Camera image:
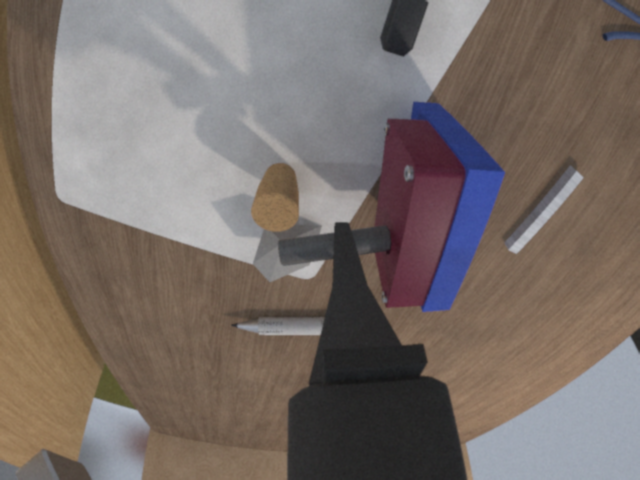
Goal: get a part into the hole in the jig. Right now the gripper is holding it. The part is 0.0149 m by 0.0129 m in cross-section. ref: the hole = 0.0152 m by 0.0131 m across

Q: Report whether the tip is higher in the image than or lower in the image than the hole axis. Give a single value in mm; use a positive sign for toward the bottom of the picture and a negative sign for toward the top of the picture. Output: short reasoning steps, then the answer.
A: Tip at [387, 237], hole at [388, 242]
Gap along the axis ≈ 0.9 mm
Pushed straight in, it lands at [389, 237]
Its miss has a component of 5.5 px toward the top of the picture
Scale that way ≈ 1.88 px/mm
Offset = 5.5 / 1.88 = 2.9 mm
=> -2.9
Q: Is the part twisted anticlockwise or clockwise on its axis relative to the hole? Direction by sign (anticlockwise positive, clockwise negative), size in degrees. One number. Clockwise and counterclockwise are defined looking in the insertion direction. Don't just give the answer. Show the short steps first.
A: Across its tip, its midline runs from [387, 246] to [388, 227]
Matched to the hole, that would run from [387, 246] to [388, 227]
So it's rolled about 0°
=> 0
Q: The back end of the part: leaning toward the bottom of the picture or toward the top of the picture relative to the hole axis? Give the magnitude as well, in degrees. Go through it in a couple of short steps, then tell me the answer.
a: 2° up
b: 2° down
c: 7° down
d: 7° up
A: Tip at [387, 237]
50 mm back along its center line: [293, 250]
If it were straight, that would be at [292, 238]
The difference has a component of 11.8 px toward the bottom of the picture
At about 1.94 px/mm, that's 11.8 / 1.94 = 6.1 mm
Its back end leans asin(6.1 / 50) = 7° that way, so its tip points toward the top of the picture
=> c
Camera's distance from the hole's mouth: 17.5 cm
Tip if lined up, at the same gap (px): [386, 242]
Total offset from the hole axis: 4.1 mm
